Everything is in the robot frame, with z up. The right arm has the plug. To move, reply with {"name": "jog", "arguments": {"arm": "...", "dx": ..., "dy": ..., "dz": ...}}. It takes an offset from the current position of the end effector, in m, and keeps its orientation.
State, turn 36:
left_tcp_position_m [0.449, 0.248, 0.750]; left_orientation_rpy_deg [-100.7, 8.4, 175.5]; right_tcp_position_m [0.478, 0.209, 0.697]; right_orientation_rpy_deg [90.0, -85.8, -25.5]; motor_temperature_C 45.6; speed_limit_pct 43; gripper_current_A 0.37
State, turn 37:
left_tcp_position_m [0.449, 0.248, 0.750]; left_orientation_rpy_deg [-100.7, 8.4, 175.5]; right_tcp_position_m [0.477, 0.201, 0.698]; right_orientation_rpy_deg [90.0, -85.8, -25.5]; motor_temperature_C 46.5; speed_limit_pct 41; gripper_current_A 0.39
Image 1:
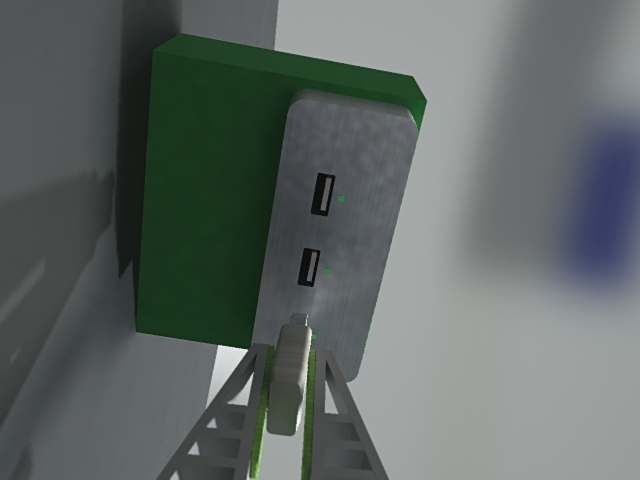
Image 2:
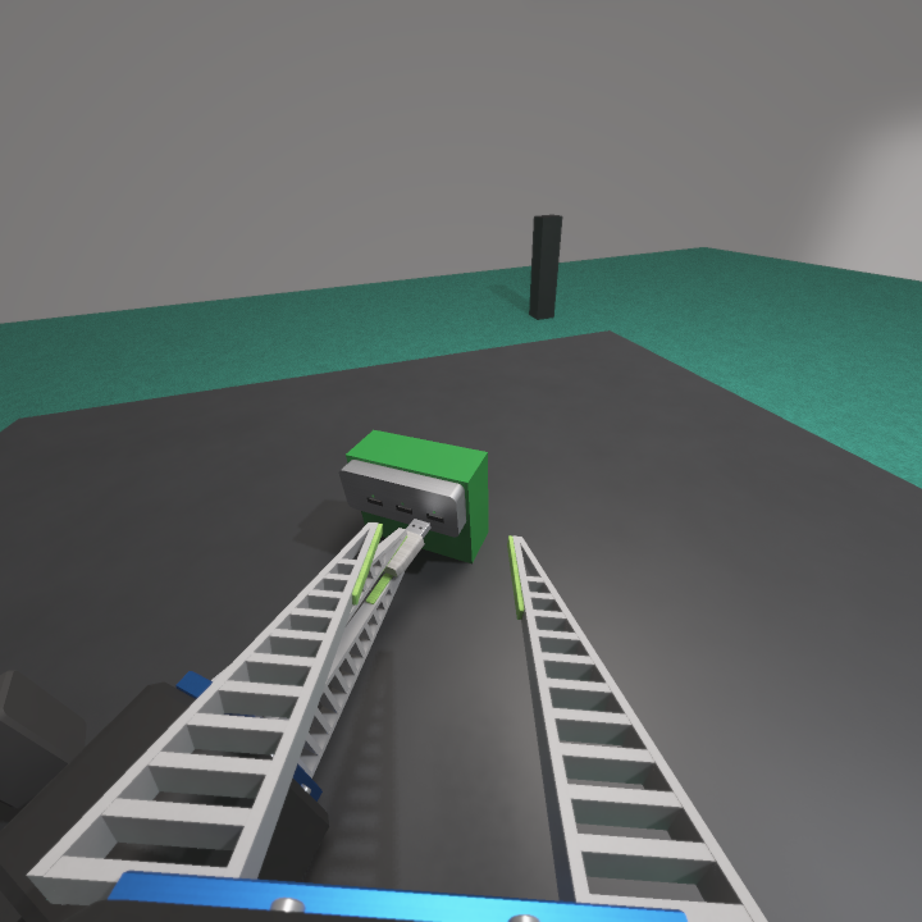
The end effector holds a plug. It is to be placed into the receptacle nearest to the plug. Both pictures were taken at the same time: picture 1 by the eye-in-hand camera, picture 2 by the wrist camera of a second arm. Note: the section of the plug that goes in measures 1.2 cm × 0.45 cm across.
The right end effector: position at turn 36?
[0.478, 0.209, 0.697]
